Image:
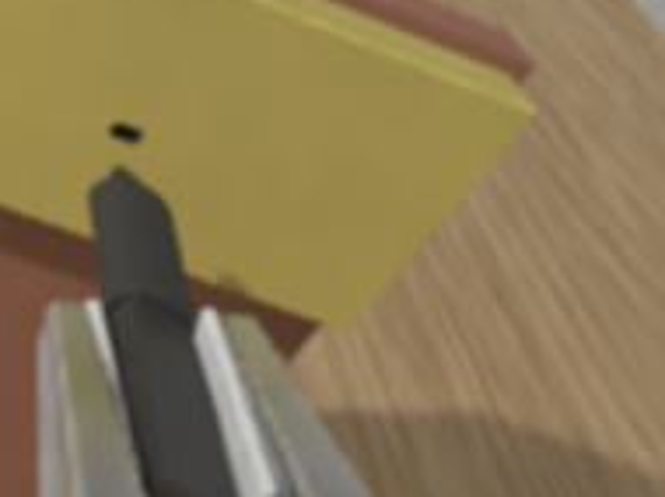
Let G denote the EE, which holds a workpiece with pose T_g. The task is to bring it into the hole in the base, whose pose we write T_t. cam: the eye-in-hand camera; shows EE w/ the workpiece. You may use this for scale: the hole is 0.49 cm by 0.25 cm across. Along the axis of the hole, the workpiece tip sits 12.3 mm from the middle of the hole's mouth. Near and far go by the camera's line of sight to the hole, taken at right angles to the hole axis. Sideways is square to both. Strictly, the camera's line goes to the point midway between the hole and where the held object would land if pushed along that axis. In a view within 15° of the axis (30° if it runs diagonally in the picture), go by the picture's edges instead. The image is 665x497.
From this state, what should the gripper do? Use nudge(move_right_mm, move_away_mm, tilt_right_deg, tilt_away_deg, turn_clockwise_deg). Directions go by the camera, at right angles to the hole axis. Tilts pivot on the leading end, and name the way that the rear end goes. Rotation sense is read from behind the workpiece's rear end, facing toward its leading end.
nudge(1.8, 1.8, 4, 3, -13)
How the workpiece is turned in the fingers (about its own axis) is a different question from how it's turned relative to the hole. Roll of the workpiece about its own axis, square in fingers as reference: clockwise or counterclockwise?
clockwise
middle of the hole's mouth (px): (126, 133)
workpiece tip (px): (124, 175)
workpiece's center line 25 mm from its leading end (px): (144, 284)
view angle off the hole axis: 33.2°
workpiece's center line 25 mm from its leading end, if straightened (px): (160, 290)
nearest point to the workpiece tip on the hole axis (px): (141, 182)
